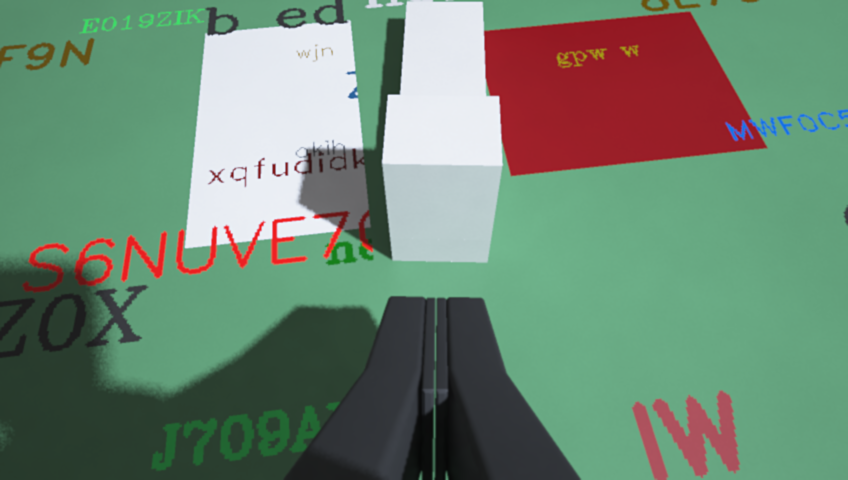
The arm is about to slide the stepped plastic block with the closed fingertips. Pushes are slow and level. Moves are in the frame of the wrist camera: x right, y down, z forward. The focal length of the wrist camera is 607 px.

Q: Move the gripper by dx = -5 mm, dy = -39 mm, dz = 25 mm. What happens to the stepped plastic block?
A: It slides along with almost no turn.
